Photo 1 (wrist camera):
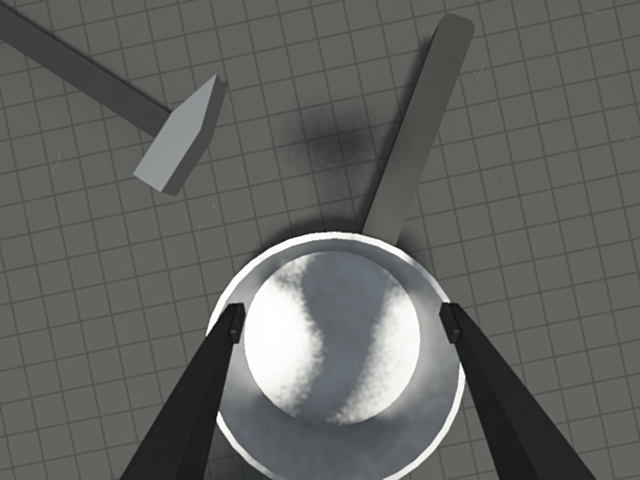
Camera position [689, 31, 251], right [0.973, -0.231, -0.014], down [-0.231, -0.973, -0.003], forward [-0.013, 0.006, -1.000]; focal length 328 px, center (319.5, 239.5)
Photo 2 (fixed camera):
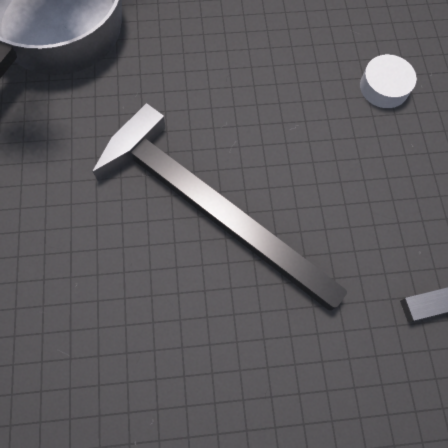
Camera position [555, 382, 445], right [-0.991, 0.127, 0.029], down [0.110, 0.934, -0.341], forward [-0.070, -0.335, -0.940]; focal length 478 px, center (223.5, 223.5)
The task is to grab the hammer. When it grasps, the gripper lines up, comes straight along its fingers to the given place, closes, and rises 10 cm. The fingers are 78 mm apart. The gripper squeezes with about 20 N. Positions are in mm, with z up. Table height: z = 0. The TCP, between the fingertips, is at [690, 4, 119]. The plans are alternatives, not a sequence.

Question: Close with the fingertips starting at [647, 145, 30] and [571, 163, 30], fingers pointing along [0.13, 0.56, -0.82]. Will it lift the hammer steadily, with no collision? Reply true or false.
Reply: false

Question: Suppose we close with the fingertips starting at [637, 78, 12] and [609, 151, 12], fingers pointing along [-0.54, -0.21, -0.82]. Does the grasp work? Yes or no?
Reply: Yes

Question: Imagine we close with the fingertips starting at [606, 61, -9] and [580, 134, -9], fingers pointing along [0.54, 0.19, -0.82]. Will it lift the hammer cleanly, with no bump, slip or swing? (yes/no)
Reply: no

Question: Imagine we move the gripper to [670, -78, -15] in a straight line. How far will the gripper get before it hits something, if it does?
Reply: About 119 mm

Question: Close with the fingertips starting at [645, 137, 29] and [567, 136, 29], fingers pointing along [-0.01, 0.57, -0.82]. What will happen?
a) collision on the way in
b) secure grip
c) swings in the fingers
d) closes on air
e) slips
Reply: d

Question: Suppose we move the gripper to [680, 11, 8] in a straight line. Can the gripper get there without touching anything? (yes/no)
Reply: no

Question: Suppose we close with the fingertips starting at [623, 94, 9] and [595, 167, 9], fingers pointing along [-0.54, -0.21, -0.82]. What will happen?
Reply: It's held firmly, and lifts cleanly.
